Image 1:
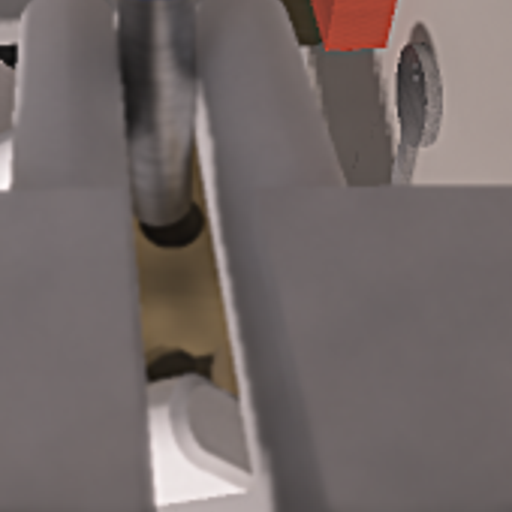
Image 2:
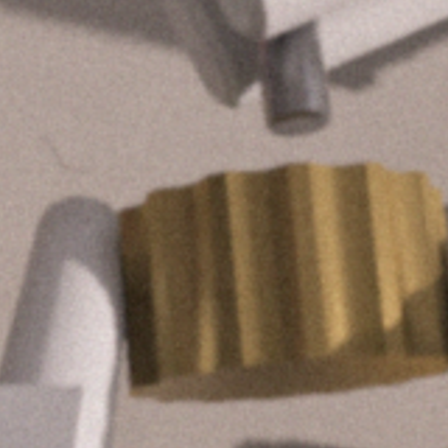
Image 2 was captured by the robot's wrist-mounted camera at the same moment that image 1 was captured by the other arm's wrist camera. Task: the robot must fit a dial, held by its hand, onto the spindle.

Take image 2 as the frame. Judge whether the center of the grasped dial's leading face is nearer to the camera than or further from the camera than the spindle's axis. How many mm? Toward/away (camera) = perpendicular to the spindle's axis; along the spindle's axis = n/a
Further, 0.7 mm
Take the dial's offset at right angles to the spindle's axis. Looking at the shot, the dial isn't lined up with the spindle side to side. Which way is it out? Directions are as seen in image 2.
Left
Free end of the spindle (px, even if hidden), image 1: (158, 200)
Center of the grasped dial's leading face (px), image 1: (171, 220)
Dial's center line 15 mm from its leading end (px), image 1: (172, 291)
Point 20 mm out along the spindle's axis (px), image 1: (159, 302)
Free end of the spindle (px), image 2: (298, 127)
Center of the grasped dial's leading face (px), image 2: (276, 210)
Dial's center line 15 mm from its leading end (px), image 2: (291, 356)
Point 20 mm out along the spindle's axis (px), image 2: (323, 319)
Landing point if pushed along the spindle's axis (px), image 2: (267, 133)
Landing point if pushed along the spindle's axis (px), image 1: (171, 176)
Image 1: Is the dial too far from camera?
Yes
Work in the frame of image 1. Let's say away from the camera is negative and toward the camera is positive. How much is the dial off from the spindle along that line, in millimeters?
-3.1 mm
